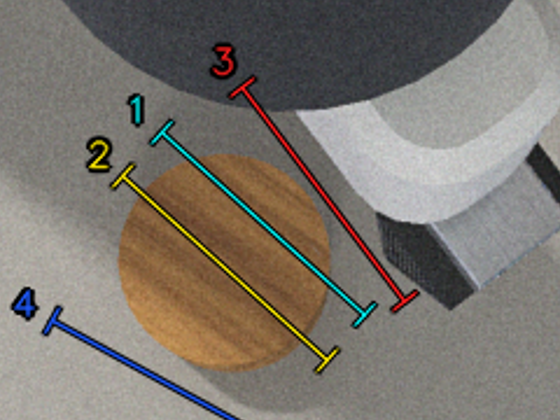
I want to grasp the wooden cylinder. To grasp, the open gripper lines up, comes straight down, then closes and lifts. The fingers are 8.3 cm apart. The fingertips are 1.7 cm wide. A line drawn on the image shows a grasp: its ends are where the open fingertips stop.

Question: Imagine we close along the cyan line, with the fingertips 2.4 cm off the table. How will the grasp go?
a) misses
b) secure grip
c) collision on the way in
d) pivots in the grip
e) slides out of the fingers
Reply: b
